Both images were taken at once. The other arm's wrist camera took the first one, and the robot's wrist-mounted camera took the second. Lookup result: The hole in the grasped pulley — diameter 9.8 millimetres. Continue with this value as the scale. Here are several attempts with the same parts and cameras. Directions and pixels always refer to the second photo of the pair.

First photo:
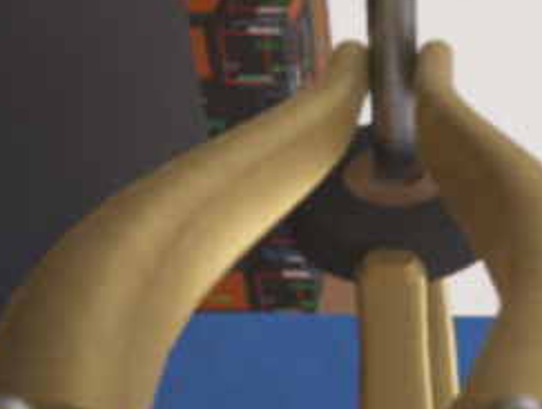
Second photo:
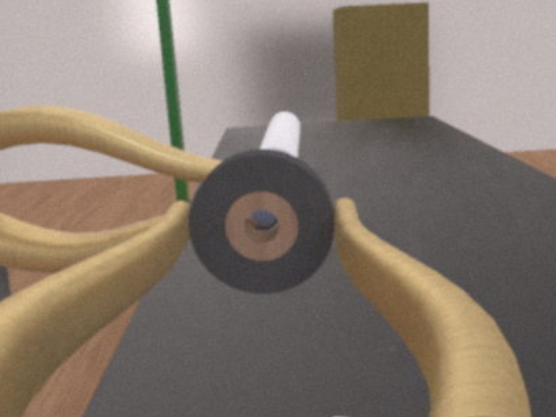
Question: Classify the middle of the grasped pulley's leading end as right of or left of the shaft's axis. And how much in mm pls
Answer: 0.0 mm
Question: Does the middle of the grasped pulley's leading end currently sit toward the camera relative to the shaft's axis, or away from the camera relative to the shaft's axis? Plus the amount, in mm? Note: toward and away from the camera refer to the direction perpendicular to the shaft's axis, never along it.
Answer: 0.0 mm
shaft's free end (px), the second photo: (264, 216)
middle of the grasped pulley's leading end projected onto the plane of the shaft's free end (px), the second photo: (264, 216)

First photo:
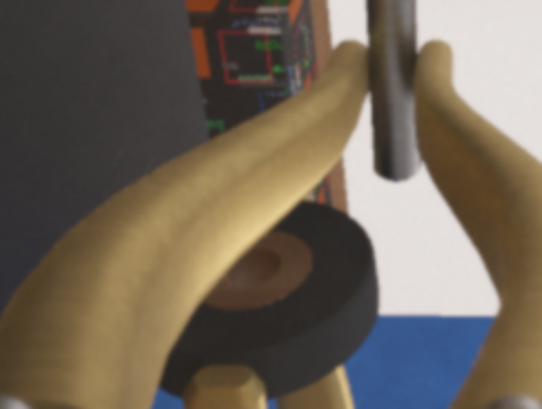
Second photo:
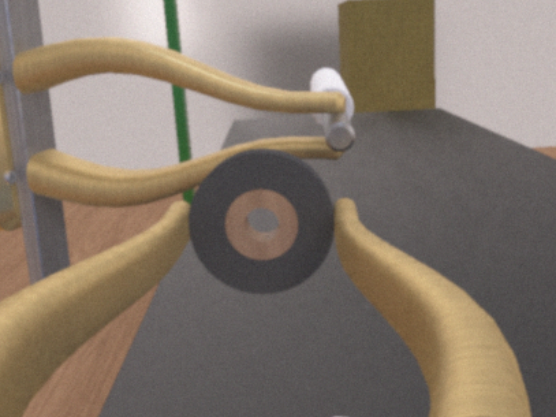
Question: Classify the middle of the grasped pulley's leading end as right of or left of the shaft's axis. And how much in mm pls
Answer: left, 22.4 mm
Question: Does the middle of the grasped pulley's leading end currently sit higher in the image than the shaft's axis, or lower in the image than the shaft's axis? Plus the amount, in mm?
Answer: lower, 23.0 mm
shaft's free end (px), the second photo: (340, 137)
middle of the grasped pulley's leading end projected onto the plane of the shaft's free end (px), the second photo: (264, 212)

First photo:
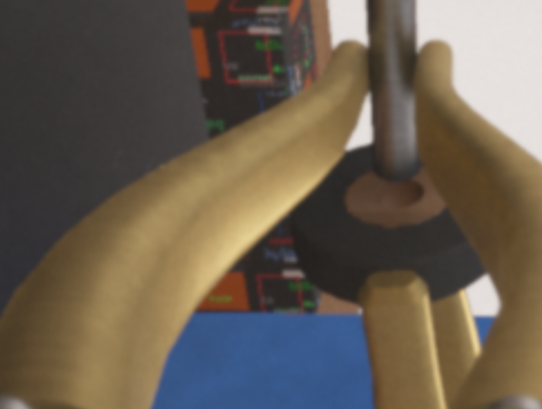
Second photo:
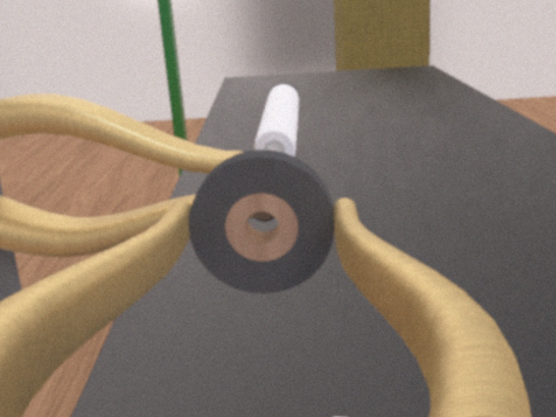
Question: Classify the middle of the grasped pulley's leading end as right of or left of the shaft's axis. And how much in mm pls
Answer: right, 0.4 mm
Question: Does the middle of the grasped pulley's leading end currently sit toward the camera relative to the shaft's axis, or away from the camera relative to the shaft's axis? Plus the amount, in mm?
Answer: toward, 0.1 mm
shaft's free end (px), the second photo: (263, 209)
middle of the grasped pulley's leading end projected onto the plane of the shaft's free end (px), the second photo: (265, 209)

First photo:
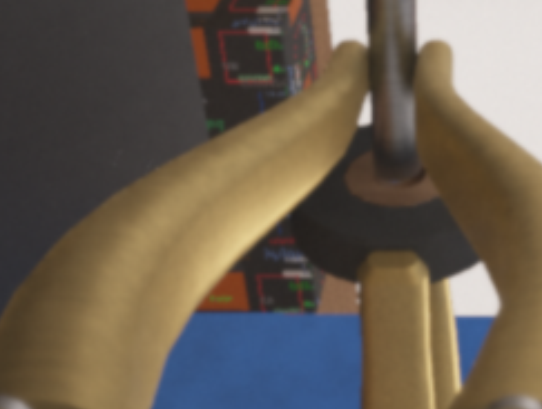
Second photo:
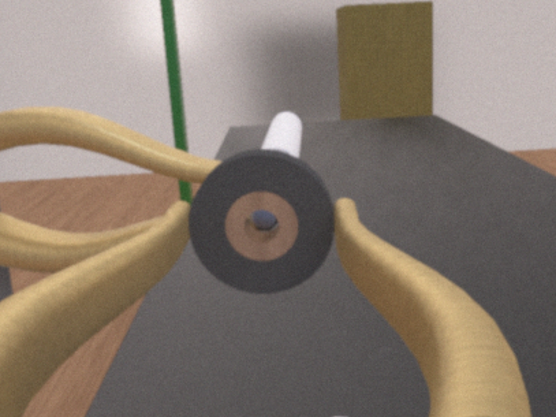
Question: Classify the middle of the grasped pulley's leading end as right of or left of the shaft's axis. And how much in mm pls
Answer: left, 0.1 mm
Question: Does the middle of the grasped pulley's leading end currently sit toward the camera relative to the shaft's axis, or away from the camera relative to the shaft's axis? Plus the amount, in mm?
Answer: toward, 0.4 mm
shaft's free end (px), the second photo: (264, 217)
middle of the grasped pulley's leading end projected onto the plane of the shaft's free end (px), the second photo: (264, 216)

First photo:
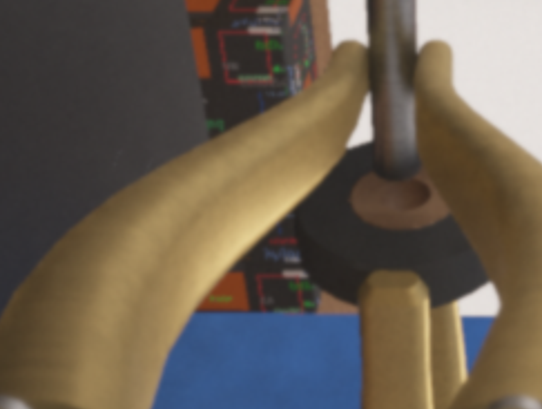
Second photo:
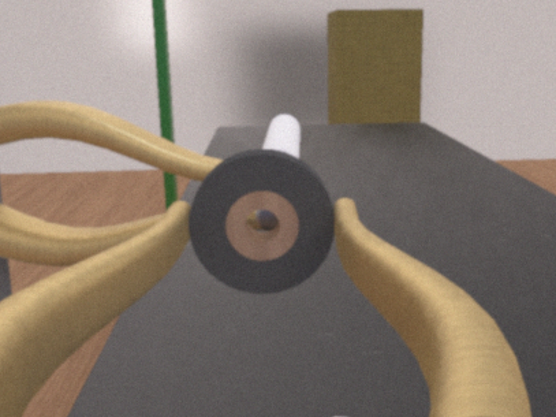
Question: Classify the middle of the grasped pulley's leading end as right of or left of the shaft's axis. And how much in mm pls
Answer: left, 2.0 mm
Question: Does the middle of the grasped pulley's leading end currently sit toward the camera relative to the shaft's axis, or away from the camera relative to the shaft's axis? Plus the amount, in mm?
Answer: toward, 1.1 mm
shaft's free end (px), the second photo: (269, 217)
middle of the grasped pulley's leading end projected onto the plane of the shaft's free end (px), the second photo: (263, 212)

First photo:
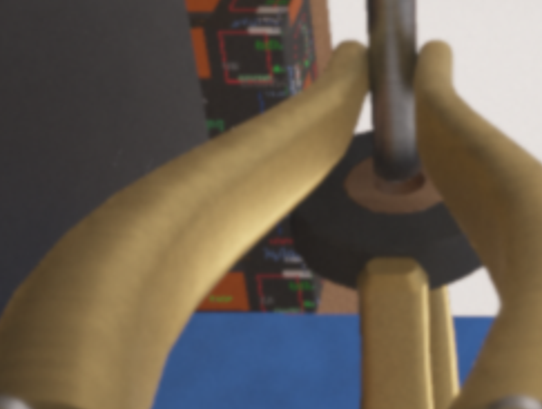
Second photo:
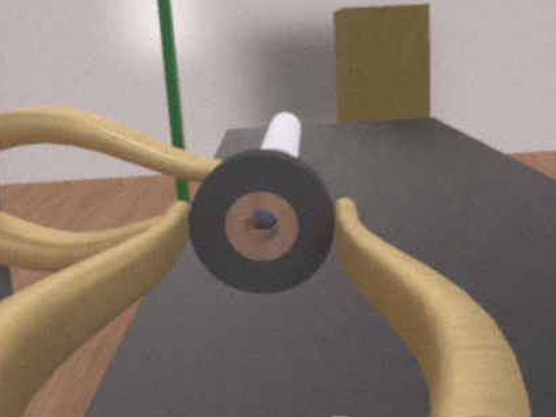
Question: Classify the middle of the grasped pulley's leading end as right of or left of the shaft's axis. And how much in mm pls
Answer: left, 0.1 mm
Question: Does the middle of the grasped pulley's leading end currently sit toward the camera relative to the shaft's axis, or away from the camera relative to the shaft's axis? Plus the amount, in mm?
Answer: toward, 0.3 mm
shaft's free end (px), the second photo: (264, 215)
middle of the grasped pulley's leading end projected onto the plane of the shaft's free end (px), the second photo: (264, 214)
